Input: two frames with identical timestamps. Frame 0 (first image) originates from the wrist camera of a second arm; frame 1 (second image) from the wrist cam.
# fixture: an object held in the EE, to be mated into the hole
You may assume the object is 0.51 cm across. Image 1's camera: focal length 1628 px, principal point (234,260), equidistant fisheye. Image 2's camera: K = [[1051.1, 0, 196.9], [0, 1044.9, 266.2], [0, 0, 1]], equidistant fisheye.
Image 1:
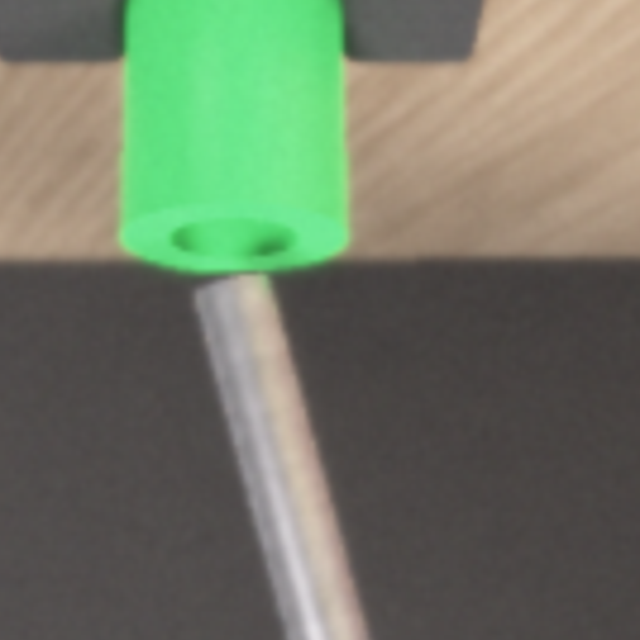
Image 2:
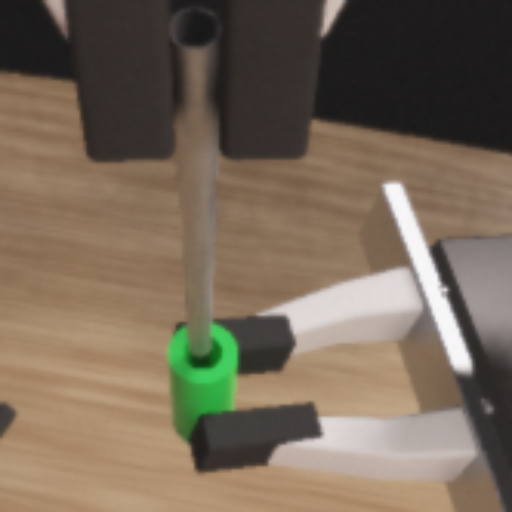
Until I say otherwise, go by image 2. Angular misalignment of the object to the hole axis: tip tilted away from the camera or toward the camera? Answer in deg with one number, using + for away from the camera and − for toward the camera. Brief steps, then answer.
Tip at (199,345)
50 mm back along its center line: (198,277)
If it were straight, that would be at (199,209)
The difference has a component of 61.6 px toward the camera
At about 4.67 px/mm, that's 61.6 / 4.67 = 13.2 mm
Its tail end leans asin(13.2 / 50) = 15° that way, so its tip points away from the camera
Answer: +15
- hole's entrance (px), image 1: (234,238)
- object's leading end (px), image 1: (231,286)
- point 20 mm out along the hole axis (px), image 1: (234,530)
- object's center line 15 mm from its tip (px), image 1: (289,498)
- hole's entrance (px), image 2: (202,352)
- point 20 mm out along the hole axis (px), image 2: (202,305)
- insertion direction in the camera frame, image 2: [0.00, 0.55, 0.84]
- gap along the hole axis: 3.2 mm
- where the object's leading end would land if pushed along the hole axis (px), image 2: (199,352)
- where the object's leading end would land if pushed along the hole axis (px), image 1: (231,241)
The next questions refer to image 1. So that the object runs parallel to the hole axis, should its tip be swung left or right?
right
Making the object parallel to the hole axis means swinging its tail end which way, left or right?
left
